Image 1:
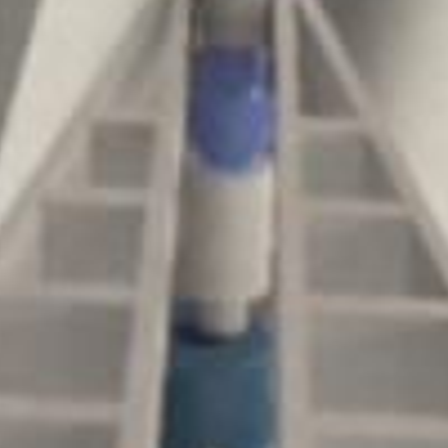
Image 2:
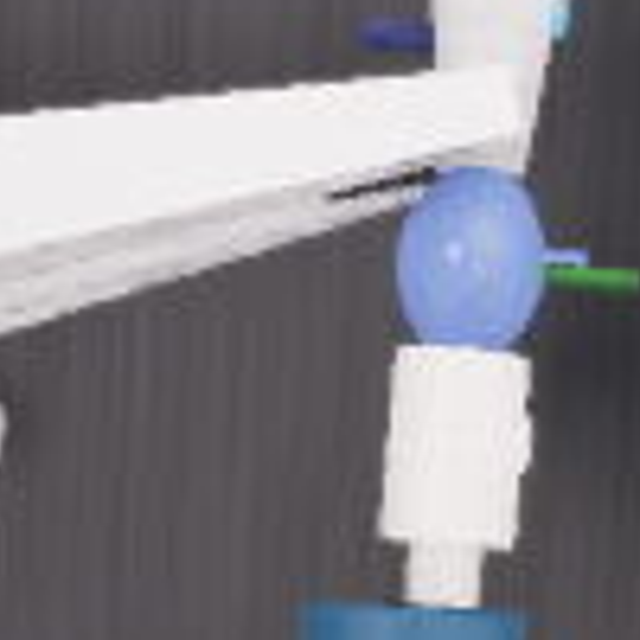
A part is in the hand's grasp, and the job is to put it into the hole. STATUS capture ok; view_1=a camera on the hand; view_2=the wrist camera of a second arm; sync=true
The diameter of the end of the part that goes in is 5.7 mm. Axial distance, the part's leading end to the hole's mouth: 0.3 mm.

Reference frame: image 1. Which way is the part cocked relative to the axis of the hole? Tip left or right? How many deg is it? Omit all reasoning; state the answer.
0°
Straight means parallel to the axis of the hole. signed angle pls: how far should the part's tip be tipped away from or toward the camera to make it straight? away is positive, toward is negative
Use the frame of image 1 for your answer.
+3°
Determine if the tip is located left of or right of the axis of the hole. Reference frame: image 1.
right
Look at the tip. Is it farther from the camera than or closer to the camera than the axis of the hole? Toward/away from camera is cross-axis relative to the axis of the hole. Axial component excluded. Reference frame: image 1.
farther
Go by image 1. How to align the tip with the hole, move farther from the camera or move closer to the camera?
closer
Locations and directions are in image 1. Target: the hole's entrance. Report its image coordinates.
x=198, y=334
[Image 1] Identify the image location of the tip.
x=221, y=324
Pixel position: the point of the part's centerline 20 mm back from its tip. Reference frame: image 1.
x=227, y=156
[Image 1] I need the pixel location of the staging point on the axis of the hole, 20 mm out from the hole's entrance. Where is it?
x=204, y=167
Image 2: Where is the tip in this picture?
x=440, y=605
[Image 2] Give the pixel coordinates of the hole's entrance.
x=413, y=607
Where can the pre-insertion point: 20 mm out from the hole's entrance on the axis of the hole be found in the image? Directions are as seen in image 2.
x=423, y=353
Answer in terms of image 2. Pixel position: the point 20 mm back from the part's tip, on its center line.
x=463, y=348
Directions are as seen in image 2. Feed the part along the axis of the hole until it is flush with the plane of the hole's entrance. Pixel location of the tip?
x=440, y=608
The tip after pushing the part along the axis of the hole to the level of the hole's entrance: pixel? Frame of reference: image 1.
x=221, y=326
